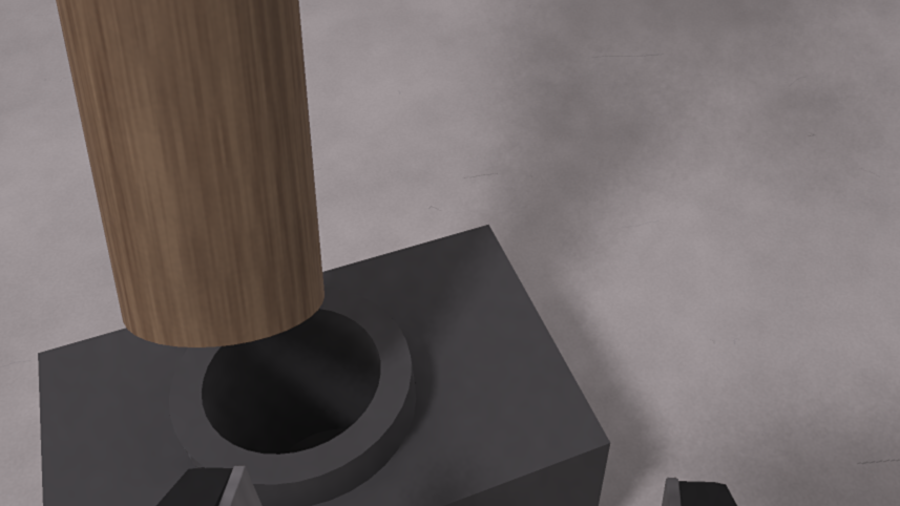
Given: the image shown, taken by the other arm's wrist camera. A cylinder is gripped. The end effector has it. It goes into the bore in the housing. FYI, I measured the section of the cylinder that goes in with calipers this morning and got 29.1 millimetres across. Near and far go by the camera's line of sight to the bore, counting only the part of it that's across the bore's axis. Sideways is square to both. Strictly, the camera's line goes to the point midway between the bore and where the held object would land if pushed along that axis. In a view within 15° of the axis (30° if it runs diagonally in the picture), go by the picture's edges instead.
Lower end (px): (227, 301)
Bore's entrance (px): (292, 375)
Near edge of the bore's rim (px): (320, 444)
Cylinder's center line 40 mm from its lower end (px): (187, 27)
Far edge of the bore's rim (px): (267, 315)
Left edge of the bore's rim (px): (204, 410)
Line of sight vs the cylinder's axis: 66°
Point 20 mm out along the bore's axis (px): (265, 303)
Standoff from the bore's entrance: 2.28 cm
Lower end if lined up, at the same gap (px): (261, 292)
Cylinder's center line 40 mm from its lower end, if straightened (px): (131, 77)
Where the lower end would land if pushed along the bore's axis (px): (262, 385)
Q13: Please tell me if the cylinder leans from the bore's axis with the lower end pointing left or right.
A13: Left
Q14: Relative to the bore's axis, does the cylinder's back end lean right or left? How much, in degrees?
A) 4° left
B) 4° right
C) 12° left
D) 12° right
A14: D
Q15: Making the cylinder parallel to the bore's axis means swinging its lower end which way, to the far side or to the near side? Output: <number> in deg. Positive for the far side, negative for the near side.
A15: 22
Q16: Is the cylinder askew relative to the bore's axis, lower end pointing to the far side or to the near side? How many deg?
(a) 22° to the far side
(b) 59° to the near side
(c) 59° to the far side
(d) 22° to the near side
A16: d
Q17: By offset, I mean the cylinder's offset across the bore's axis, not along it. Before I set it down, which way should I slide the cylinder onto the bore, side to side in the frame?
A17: Right
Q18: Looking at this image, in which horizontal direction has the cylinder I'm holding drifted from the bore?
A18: To the left.
